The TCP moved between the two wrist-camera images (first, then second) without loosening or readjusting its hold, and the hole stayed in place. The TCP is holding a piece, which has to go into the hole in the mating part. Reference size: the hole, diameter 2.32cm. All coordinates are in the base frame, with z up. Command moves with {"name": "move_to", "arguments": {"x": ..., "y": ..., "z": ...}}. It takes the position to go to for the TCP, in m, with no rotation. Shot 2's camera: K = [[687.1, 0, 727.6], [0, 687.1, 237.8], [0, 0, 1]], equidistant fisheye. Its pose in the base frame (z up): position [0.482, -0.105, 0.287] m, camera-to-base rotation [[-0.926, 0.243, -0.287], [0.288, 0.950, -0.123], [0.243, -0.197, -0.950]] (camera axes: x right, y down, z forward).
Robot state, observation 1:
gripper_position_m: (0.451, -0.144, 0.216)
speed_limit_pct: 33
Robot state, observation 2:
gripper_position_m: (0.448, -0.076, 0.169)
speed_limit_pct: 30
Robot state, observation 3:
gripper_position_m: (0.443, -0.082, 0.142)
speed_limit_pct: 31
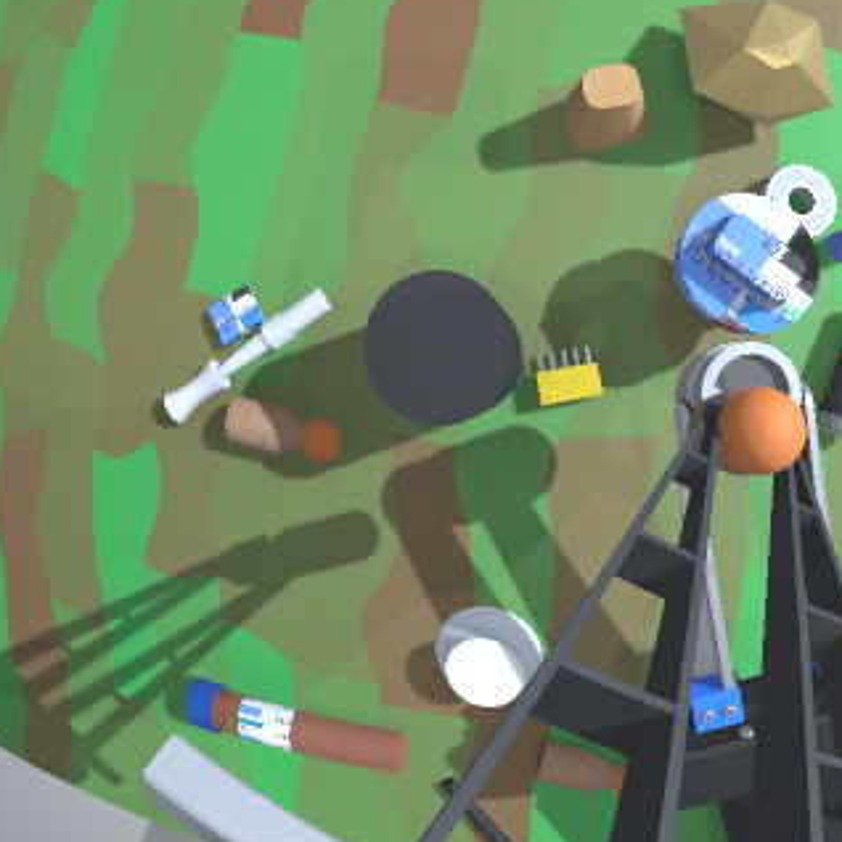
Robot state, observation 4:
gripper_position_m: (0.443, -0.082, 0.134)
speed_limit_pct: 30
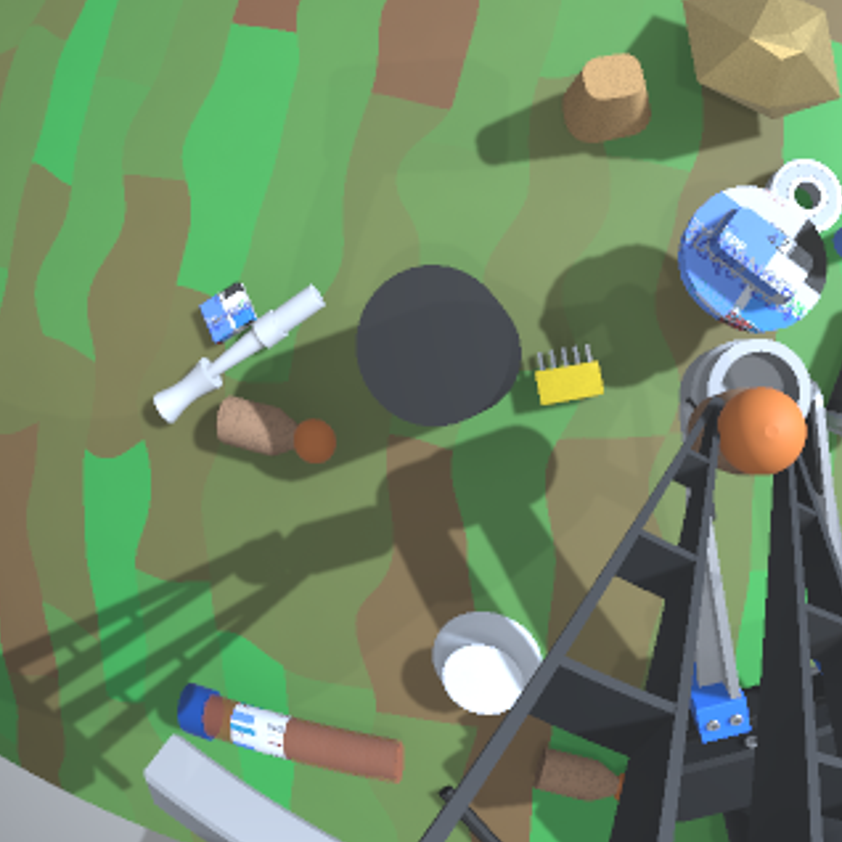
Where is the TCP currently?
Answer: (0.443, -0.082, 0.134)
